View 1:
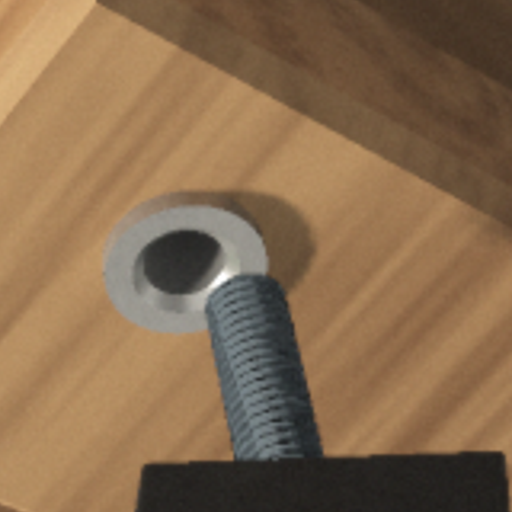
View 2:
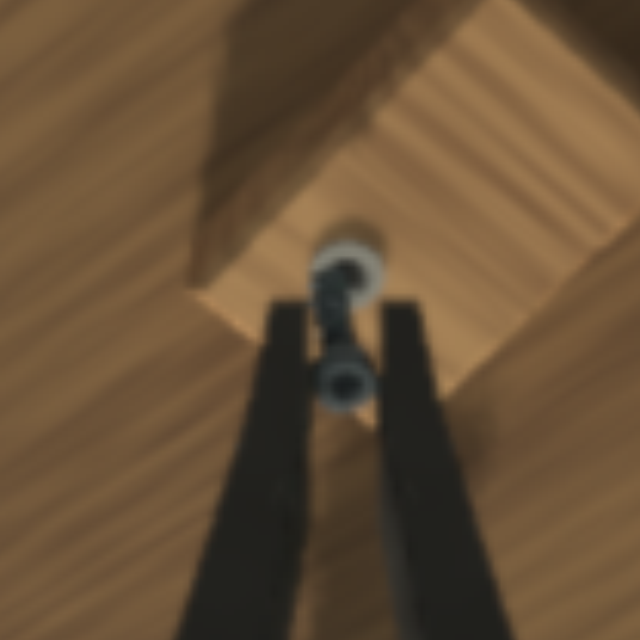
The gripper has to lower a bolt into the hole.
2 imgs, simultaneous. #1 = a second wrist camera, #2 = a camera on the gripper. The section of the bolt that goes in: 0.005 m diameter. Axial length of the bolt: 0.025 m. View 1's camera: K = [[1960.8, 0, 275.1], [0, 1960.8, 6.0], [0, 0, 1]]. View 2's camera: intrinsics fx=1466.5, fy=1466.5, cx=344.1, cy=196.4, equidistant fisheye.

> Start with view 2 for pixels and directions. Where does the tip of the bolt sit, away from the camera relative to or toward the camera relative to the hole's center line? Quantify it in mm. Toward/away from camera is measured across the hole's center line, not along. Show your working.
View 2: leading end at [327, 283], hole at [346, 277]
View 1: leading end at [245, 301], hole at [186, 271]
Let g be the gap along the axis, d the offset away from view 2's camera, and s the offset to the right in view 2
s ≈ -2.7 mm
In view 2 it looks 0.5 mm out along the axis: 0.47 g + 0.88 d + 0.01 s = 0.5
In view 1 it looks 2.4 mm out along the axis: 0.65 g + 0.01 d + 0.76 s = 2.4
Solving: g = 6.9 mm, d = -3.1 mm
=> Toward, 3.1 mm
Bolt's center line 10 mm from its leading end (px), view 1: [272, 427]
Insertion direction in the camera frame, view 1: [-0.16, -0.53, 0.84]
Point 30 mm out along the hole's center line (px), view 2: [356, 397]
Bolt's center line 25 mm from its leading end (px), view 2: [345, 385]
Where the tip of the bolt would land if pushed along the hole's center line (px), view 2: [325, 258]
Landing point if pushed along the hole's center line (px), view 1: [228, 228]
